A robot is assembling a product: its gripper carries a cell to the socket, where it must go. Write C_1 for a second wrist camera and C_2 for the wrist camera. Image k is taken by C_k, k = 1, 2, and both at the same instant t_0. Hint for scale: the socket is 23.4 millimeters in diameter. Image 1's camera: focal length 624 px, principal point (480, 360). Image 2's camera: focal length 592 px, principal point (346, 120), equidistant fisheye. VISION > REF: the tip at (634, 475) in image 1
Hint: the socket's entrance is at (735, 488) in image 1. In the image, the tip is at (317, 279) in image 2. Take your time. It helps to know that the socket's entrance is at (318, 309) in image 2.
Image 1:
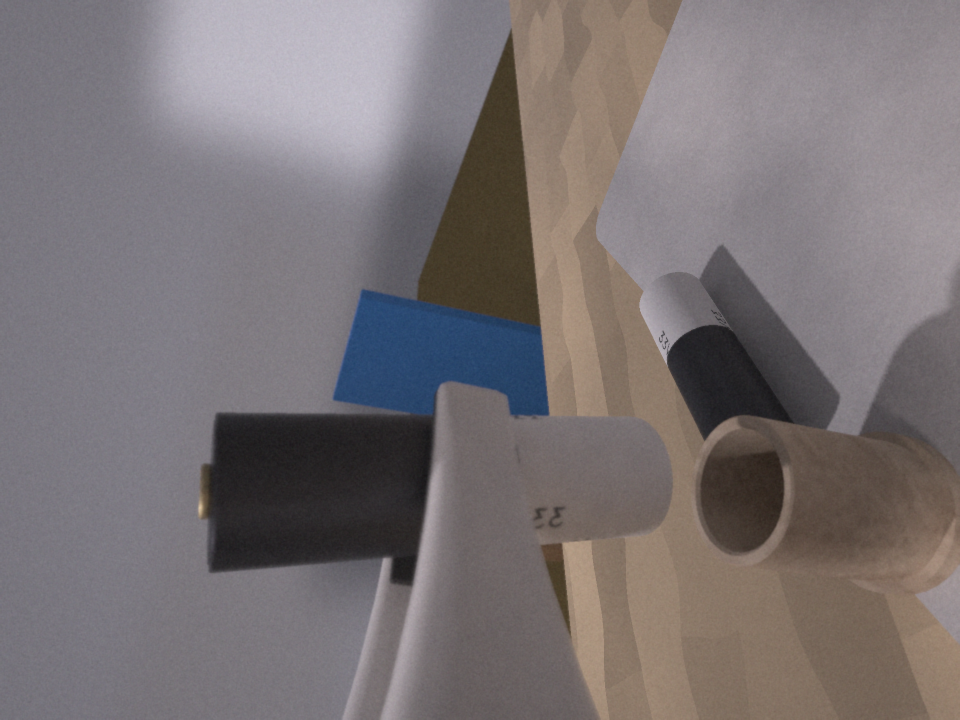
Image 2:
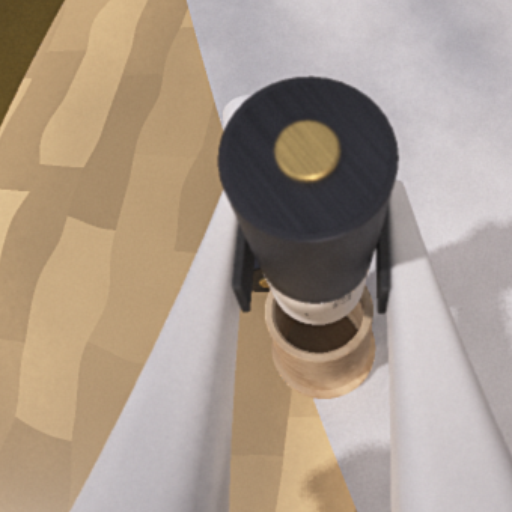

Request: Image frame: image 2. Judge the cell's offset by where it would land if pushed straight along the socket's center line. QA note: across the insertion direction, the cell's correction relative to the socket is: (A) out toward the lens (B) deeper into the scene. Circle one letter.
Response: B

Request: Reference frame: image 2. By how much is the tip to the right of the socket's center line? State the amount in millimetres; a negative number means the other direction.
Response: 0.6
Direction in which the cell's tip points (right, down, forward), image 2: [-0.03, 0.46, 0.89]

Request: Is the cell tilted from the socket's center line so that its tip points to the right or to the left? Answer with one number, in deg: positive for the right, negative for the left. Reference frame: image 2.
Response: 0

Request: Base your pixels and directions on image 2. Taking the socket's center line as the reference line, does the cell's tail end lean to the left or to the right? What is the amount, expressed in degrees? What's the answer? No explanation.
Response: 0°
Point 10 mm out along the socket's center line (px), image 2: (317, 295)
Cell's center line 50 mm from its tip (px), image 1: (358, 485)
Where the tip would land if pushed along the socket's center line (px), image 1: (739, 491)
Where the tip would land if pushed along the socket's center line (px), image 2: (321, 312)

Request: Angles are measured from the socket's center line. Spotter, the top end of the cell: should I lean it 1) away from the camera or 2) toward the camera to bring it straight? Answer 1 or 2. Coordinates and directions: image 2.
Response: 1

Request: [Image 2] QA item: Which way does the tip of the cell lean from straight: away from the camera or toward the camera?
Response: The tip leans 11° away from the camera.
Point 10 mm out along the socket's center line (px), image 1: (690, 481)
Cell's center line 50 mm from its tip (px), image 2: (312, 208)
